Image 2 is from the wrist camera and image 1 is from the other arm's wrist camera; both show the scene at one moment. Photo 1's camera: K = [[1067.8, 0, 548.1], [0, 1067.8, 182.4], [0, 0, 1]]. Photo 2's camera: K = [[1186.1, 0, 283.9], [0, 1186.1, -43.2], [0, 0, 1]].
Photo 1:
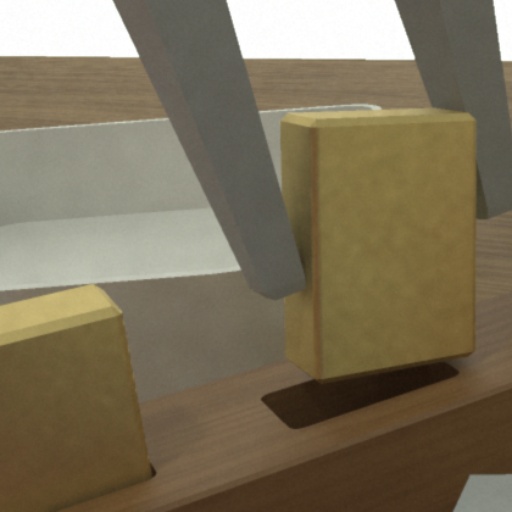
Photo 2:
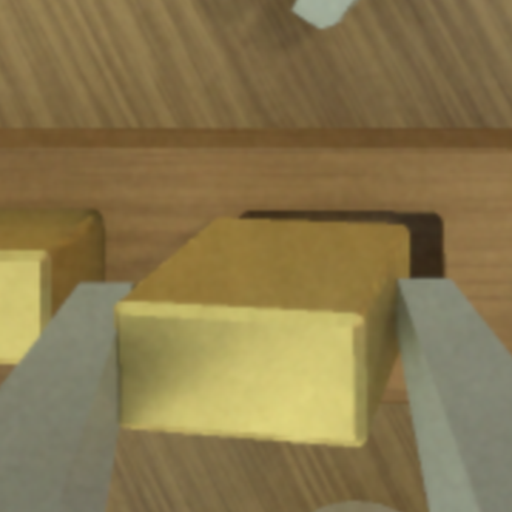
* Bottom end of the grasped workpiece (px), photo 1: (382, 360)
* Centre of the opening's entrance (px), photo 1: (361, 385)
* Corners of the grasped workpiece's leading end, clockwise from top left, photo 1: (292, 363), (434, 339), (468, 356), (321, 384)
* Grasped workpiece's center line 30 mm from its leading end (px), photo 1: (379, 150)
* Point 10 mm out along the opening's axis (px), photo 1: (353, 319)
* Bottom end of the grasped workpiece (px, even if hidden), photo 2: (310, 269)
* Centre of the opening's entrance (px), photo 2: (340, 265)
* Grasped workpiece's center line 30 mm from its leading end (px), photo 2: (248, 356)
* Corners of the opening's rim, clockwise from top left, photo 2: (237, 210), (443, 211), (445, 321), (238, 318)
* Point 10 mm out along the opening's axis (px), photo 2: (336, 285)
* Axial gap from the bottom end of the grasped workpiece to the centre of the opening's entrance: 2.8 mm
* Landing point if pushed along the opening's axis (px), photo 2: (312, 264)
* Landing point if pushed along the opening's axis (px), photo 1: (384, 378)

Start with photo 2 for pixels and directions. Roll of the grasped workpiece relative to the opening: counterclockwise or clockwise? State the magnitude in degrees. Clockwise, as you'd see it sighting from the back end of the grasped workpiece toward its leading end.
0.0°

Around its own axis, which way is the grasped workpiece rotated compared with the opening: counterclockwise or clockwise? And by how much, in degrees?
0.0°

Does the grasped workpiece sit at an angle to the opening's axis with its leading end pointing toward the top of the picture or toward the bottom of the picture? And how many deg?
Up, 2.9°

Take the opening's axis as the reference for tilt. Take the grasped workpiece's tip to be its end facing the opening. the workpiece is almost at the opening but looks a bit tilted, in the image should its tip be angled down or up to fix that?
its tip should be angled down.

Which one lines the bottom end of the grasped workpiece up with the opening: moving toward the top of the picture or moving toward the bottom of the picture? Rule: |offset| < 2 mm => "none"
none

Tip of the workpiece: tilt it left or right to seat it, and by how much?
Left by 7.5°

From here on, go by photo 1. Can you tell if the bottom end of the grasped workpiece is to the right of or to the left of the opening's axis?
Right

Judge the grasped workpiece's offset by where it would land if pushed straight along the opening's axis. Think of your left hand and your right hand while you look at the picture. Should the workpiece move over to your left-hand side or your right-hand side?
It should move over to the left-hand side.
